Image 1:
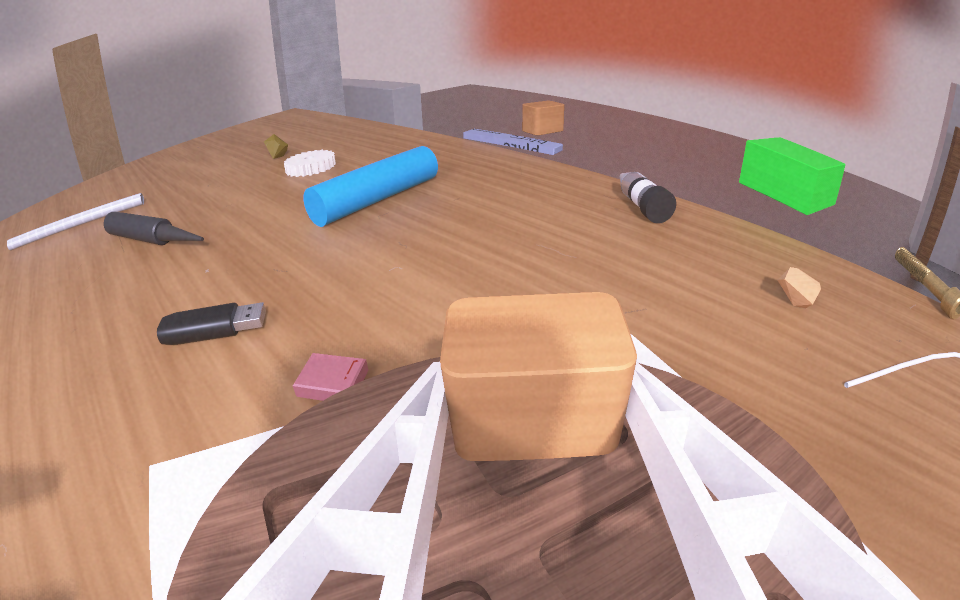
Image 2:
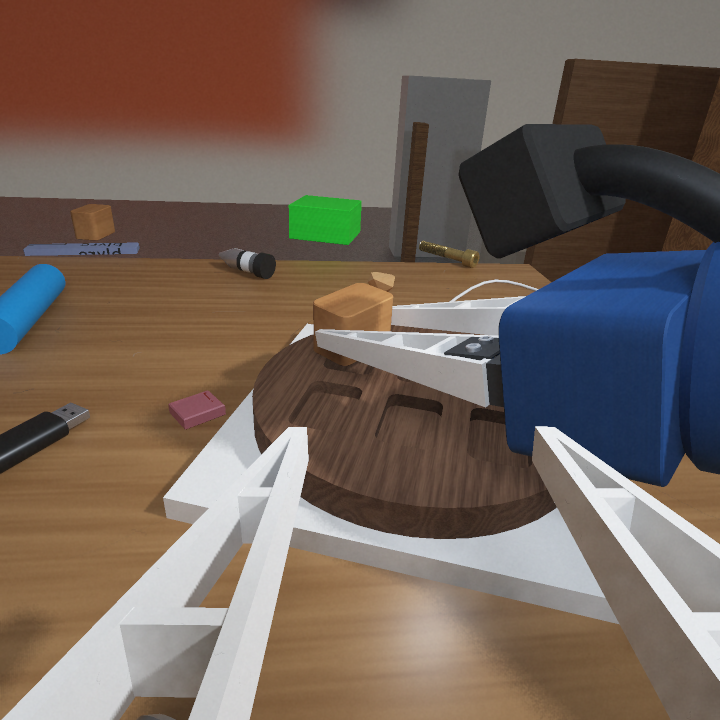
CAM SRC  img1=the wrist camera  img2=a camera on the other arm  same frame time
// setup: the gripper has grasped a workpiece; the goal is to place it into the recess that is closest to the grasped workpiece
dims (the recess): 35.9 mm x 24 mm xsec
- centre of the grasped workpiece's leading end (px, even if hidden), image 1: [535, 418]
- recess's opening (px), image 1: [545, 433]
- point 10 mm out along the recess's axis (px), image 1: [548, 404]
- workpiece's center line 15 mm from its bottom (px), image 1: [536, 370]
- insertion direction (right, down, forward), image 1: [0.02, 0.83, 0.56]
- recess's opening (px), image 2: [354, 354]
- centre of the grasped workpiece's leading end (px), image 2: [352, 346]
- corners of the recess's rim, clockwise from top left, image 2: [341, 336], [385, 343], [370, 375], [321, 367]
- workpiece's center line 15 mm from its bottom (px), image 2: [353, 318]
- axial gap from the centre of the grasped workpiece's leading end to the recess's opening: 5.9 mm
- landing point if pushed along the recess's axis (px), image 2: [351, 356]
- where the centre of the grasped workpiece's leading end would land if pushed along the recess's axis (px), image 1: [534, 434]

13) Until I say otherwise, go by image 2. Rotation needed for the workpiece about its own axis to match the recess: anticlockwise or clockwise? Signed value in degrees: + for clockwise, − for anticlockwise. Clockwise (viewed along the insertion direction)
-28.0

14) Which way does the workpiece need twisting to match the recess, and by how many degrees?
Counterclockwise, 28.0°

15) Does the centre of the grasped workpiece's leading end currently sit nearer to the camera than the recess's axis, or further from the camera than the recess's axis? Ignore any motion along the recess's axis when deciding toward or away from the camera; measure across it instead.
nearer

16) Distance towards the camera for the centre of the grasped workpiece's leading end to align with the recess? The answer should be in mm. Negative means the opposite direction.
-2.1

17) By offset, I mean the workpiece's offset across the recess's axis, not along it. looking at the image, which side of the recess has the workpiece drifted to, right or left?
left

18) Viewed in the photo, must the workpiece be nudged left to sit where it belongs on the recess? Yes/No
No

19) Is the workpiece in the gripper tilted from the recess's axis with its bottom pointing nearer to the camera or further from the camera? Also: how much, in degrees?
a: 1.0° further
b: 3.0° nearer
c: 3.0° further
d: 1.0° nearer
c
